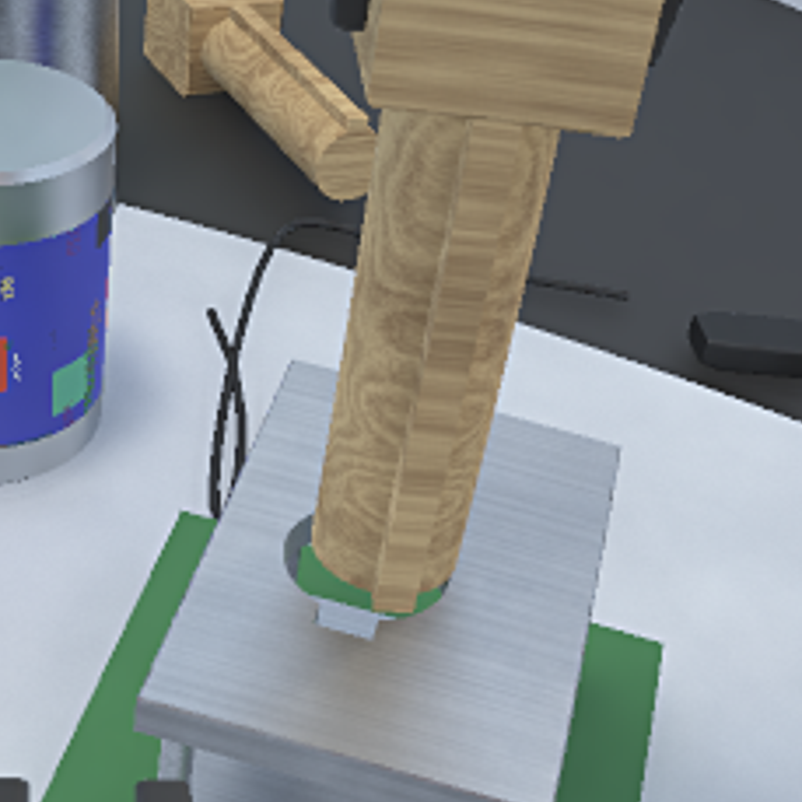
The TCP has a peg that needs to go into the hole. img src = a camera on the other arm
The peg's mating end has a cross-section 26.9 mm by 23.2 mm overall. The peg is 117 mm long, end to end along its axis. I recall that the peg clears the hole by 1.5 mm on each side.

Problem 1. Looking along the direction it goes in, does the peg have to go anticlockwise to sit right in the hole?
No
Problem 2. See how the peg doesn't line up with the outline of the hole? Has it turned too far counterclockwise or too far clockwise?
counterclockwise
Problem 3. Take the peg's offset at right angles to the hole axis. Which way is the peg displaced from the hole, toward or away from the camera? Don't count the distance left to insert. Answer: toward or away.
away
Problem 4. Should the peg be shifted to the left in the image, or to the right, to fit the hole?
It should be shifted to the left.
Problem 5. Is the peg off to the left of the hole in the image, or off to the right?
It's off to the right.
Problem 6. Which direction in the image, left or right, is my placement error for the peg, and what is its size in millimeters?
Right, 2.2 mm
